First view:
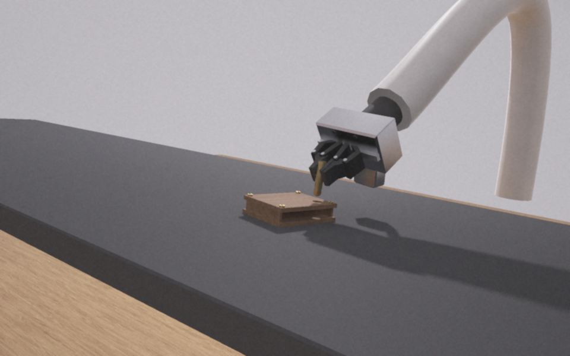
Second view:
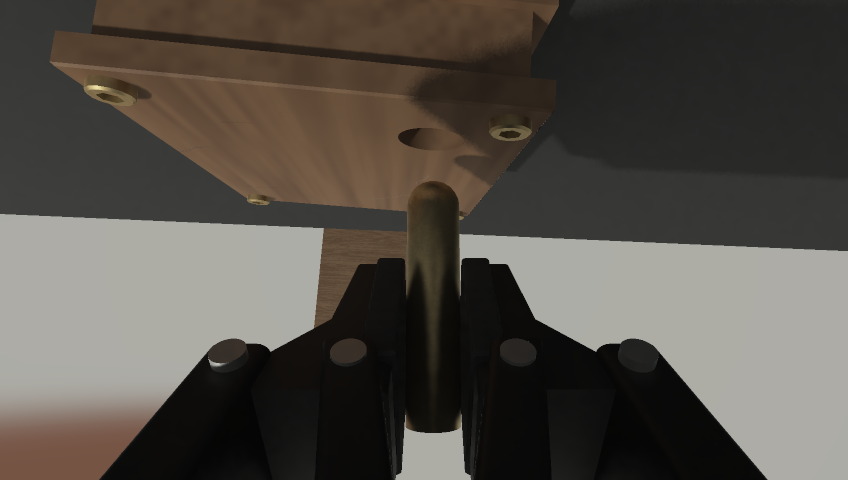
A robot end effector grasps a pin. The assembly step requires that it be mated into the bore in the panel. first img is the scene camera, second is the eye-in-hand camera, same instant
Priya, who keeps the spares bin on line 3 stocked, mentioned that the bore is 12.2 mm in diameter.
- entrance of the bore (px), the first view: (317, 201)
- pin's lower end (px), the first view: (316, 196)
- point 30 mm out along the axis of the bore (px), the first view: (320, 177)
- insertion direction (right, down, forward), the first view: [-0.10, 0.98, 0.15]
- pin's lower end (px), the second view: (433, 182)
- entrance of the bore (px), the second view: (431, 140)
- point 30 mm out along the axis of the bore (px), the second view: (419, 305)
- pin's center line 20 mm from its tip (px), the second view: (433, 289)
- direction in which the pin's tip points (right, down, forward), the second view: [0.00, -0.99, 0.13]
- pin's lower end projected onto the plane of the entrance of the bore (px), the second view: (435, 146)
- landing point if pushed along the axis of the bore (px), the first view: (316, 201)
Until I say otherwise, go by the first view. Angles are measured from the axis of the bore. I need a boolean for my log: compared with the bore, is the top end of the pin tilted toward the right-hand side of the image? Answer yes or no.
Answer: yes
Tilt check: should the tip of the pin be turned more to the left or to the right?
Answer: right
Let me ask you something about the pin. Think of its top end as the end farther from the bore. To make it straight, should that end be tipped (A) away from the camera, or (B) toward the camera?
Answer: A
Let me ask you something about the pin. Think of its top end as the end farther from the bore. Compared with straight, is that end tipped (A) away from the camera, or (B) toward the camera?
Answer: B
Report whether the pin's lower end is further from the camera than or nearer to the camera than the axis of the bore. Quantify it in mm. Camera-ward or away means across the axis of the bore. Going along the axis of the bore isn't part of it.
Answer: 3.1 mm nearer
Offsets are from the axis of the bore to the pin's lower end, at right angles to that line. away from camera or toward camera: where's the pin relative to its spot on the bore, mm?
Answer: toward camera, 3.1 mm
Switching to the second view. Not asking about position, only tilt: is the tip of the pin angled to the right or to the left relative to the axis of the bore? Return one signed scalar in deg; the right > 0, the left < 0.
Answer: -4
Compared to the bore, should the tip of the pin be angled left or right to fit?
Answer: Right.
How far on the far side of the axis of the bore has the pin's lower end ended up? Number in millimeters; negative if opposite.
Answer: 3.3
